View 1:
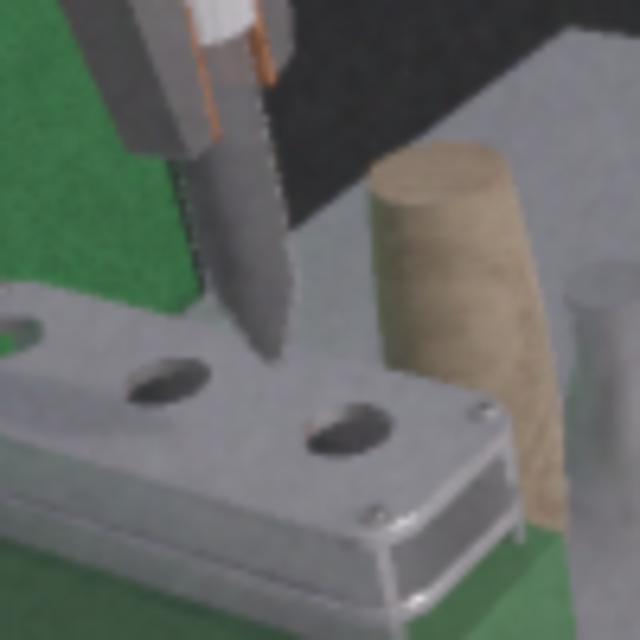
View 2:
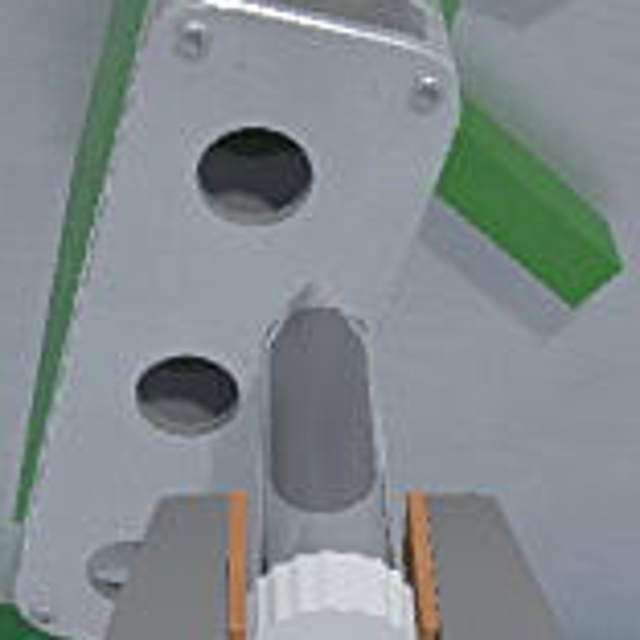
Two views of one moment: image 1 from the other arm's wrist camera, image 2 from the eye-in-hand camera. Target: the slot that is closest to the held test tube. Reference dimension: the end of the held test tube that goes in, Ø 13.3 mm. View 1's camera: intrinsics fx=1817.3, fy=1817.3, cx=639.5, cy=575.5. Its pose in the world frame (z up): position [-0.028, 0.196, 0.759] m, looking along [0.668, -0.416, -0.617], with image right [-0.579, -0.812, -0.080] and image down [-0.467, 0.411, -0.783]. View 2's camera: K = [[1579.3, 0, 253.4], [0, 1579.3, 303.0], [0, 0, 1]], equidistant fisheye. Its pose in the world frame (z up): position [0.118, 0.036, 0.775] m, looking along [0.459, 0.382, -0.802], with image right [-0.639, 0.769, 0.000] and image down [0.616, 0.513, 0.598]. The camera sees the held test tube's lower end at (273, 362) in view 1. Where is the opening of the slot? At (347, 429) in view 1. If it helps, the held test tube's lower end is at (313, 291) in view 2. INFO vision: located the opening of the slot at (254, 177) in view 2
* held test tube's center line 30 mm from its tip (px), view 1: (229, 178)
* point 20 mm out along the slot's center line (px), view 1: (323, 319)
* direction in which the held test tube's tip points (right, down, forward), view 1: [0.08, 0.78, 0.62]
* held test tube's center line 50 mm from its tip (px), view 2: (328, 594)
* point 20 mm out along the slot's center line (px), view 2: (254, 268)
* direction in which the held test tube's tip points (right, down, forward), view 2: [0.00, -0.60, 0.80]
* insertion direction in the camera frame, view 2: [0.00, -0.60, 0.80]
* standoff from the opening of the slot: 16.4 mm
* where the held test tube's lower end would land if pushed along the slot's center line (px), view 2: (310, 216)
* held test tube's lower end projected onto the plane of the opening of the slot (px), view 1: (294, 452)
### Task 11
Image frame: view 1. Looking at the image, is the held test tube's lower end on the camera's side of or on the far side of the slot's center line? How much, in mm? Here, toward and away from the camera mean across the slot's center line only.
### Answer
camera's side, 3.3 mm
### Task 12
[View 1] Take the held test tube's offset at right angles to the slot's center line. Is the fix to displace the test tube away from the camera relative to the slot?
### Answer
Yes
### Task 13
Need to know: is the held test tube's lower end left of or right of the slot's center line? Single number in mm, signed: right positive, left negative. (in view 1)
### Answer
-8.7
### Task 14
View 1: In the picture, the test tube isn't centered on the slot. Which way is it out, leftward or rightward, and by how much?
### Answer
Leftward, 8.7 mm
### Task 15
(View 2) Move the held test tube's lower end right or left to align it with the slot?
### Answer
left
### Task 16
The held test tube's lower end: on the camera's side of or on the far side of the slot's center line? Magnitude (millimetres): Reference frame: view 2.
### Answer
far side, 6.2 mm
